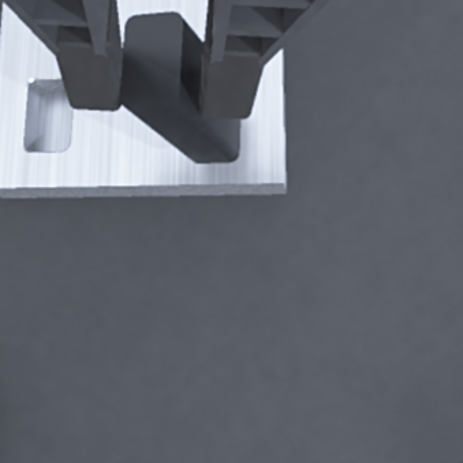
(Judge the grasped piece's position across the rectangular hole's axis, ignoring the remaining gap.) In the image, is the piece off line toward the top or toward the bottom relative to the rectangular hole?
Toward the bottom

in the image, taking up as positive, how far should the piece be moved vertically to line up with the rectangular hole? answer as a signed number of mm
+8 mm

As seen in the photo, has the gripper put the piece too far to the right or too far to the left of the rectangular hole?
It has put it too far to the right.

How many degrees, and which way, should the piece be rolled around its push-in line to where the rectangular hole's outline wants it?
2° counterclockwise.

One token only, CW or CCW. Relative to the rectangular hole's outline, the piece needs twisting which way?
CCW

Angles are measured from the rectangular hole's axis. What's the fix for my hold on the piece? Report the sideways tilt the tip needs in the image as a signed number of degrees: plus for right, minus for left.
-10°

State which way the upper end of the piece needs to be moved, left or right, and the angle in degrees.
Right, 10 degrees

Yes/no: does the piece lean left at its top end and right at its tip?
yes
